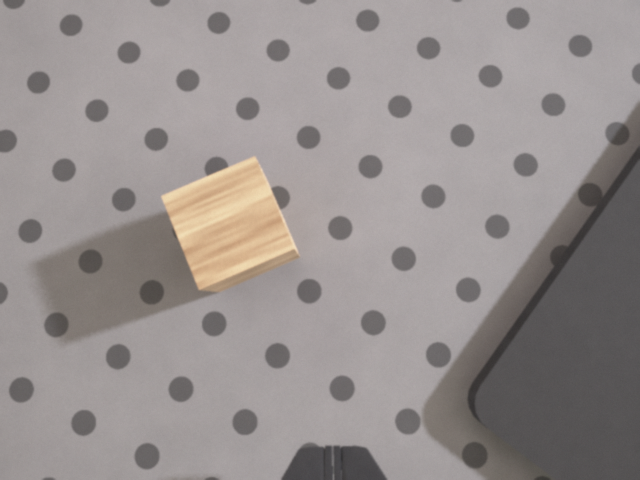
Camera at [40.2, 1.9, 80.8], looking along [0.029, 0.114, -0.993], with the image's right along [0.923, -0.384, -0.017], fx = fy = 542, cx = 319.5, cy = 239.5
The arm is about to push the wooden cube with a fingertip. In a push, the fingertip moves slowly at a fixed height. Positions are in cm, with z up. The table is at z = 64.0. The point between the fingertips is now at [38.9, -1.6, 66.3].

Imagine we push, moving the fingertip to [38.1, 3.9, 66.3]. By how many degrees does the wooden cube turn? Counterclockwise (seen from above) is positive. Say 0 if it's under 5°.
-16

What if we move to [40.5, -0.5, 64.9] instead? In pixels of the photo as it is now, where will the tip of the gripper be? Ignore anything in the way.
[370, 379]

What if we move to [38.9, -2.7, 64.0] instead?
[346, 467]

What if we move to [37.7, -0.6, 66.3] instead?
[276, 431]

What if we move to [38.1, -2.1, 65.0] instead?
[311, 466]

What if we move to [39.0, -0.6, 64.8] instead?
[321, 402]

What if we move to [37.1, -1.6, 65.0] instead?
[274, 464]
